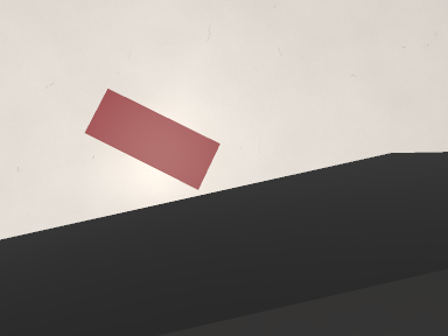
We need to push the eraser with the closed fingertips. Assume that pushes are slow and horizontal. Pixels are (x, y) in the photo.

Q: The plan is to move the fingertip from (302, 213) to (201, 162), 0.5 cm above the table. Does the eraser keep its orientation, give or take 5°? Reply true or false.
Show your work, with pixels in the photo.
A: In the photo, it goes mostly left.
The center of mass is at (152, 138).
The push's line passes through the center of mass.
Pushing left, through the center of mass, slides it with almost no turn.
Answer: true
